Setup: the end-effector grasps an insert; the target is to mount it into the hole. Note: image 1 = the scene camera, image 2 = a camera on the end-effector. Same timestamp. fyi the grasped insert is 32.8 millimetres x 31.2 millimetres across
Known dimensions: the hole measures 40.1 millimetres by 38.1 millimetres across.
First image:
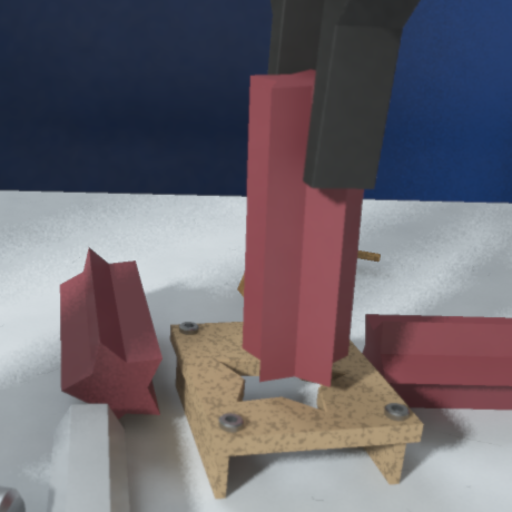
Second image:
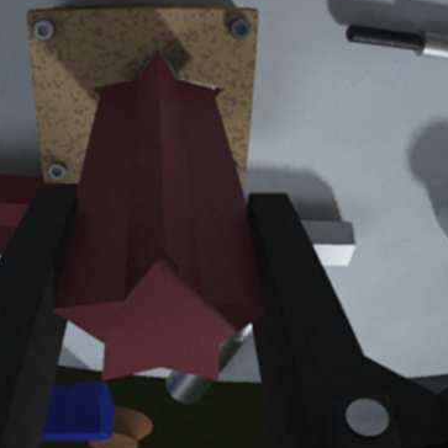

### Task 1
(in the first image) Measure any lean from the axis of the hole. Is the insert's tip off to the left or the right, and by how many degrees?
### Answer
The right, 2.4°
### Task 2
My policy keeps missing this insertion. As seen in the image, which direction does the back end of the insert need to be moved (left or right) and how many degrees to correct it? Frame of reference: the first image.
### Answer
Right, 2.4 degrees
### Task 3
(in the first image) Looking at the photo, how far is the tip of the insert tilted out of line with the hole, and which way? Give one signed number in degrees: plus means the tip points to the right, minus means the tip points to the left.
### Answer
2.4°
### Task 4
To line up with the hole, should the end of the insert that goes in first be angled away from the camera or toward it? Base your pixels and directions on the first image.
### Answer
toward
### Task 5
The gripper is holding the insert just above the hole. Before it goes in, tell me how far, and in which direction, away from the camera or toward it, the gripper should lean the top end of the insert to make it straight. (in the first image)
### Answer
2.4 degrees, away from the camera
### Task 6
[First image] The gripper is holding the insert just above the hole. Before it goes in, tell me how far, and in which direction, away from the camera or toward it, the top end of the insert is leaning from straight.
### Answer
2.4 degrees, toward the camera
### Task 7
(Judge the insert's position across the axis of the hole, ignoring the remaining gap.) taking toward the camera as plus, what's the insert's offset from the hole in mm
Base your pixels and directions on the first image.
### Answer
-1.5 mm
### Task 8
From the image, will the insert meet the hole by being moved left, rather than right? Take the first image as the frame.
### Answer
Yes
